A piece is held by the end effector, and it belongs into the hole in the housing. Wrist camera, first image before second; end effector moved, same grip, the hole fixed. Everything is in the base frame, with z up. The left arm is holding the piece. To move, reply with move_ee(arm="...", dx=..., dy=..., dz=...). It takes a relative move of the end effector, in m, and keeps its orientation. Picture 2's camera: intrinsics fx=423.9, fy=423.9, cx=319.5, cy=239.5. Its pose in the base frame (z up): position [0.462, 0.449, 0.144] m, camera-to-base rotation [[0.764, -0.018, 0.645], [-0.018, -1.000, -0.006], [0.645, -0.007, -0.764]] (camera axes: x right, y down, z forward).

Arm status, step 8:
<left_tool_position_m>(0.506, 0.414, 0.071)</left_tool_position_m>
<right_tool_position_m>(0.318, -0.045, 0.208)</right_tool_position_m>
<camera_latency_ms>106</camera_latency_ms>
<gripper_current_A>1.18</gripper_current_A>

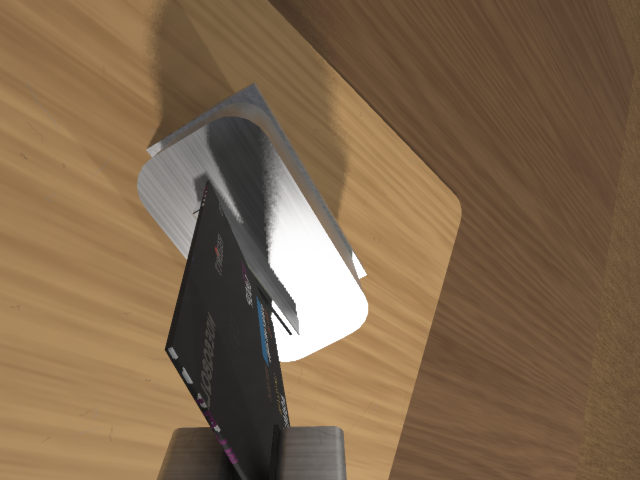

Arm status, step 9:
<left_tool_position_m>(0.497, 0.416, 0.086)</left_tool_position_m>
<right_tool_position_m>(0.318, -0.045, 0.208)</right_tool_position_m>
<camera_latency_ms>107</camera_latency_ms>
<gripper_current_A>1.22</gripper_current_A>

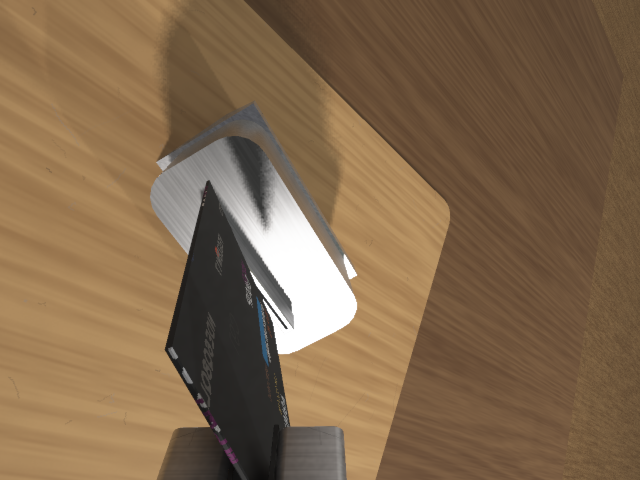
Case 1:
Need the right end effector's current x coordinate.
0.318

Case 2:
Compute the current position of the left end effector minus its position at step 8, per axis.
(-0.009, 0.002, 0.015)
